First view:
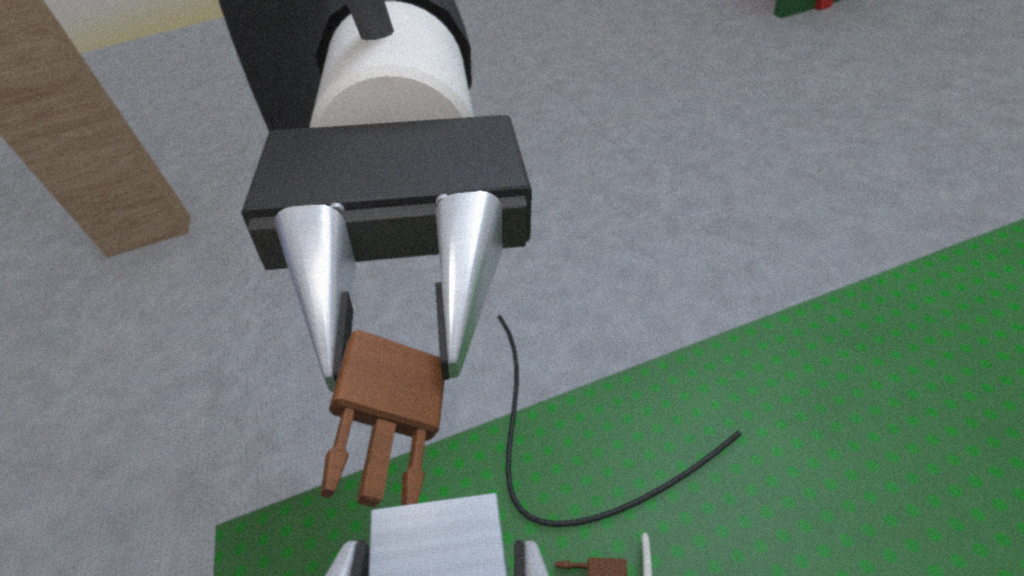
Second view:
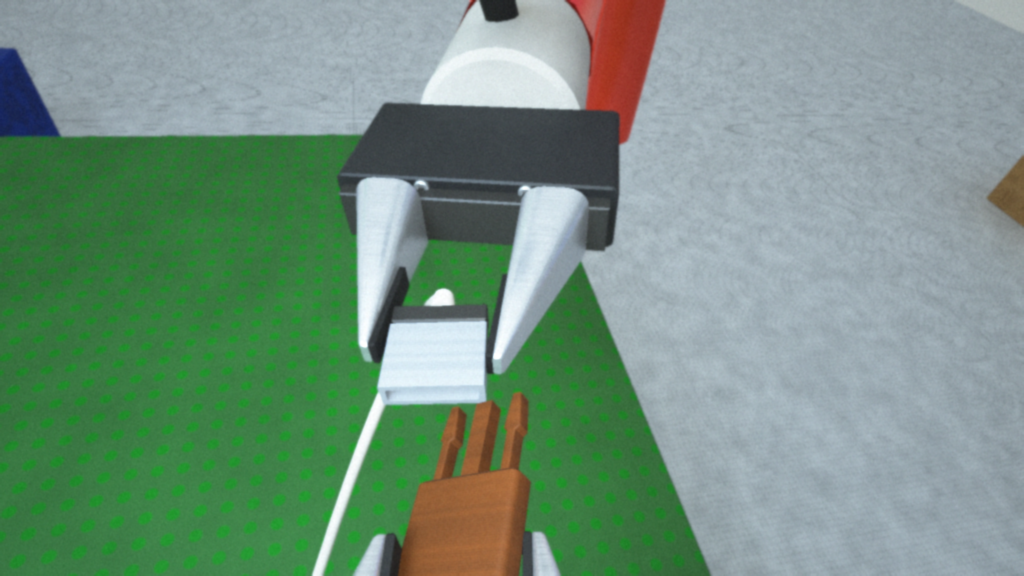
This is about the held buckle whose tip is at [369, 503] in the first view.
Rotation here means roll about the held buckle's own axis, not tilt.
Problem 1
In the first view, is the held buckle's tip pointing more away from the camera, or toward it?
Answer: toward
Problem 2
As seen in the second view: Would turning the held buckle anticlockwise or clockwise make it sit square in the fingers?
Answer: clockwise
